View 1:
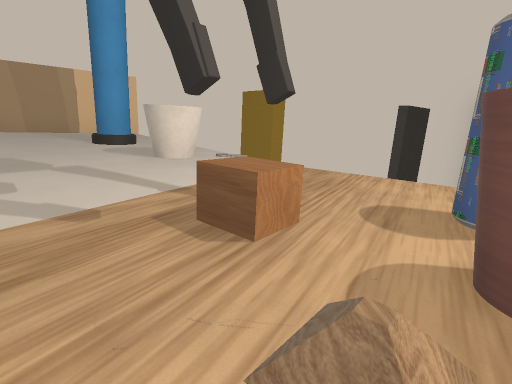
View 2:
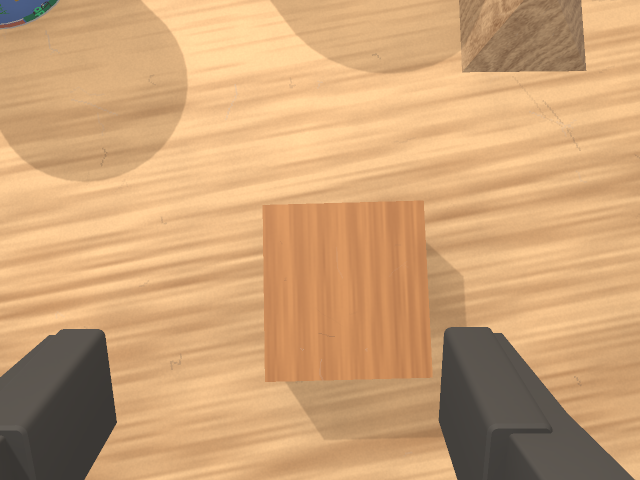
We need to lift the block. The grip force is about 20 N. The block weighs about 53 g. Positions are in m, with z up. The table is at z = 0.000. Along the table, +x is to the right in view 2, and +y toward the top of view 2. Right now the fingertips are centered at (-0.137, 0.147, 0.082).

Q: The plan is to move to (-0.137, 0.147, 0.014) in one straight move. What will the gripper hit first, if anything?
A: The block
